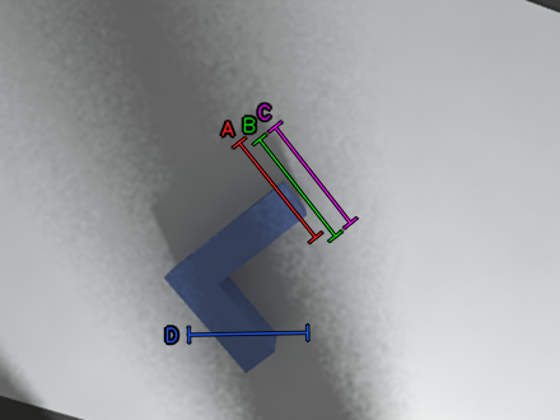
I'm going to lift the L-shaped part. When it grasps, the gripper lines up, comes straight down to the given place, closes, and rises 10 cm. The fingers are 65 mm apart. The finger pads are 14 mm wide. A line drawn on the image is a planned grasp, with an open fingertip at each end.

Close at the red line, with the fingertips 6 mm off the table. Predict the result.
It's held firmly, and lifts cleanly.
